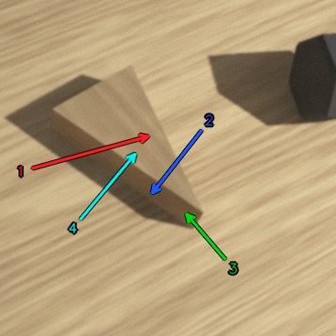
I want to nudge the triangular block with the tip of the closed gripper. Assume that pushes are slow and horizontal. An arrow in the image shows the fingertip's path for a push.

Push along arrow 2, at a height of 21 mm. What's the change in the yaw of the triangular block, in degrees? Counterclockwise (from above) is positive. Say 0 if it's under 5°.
-31
